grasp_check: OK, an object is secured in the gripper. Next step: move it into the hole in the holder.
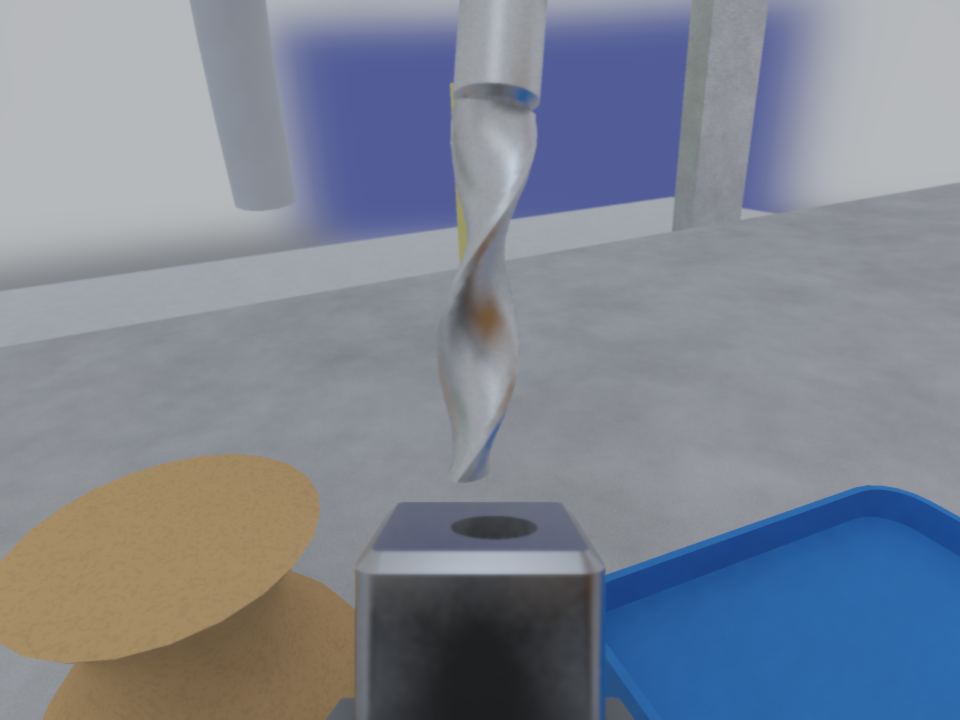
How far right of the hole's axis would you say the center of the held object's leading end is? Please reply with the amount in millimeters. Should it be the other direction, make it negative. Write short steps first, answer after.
Leading end at [469, 472], hole at [494, 526]
Gap along the axis ≈ 7.7 mm
Pushed straight in, it lands at [469, 523]
Its miss has a component of 24.6 px left
Scale that way ≈ 6.71 px/mm
Offset = 24.6 / 6.71 = 3.7 mm
So: -3.7

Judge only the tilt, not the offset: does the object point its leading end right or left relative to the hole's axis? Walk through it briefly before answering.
Leading end at [469, 472]
50 mm back along its center line: [493, 135]
If it were straight, that would be at [469, 142]
The difference has a component of 24.1 px right
At about 6.72 px/mm, that's 24.1 / 6.72 = 3.6 mm
Its back end leans asin(3.6 / 50) = 4° that way, so its leading end points left
So: Left

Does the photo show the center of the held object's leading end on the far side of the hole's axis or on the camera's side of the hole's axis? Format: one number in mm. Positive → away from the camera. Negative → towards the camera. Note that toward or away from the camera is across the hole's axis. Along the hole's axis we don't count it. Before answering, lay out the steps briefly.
Leading end at [469, 472], hole at [494, 526]
Gap along the axis ≈ 7.7 mm
Pushed straight in, it lands at [469, 523]
Its miss has a component of 2.9 px away from the camera
Scale that way ≈ 1.78 px/mm
Offset = 2.9 / 1.78 = 1.6 mm
So: 1.6

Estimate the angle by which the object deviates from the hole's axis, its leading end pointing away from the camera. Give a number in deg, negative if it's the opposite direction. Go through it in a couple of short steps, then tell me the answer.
If it were straight, the object would be seen about 80° from end-on
It's seen about 76° from end-on
Its back end leans 80 - 76 = 4° towards the camera, so its leading end points away from the camera
So: 4
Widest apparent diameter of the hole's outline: 87 px
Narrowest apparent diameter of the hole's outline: 23 px
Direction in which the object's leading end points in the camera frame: [-0.07, 1.00, 0.06]
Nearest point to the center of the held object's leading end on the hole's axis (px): [494, 474]
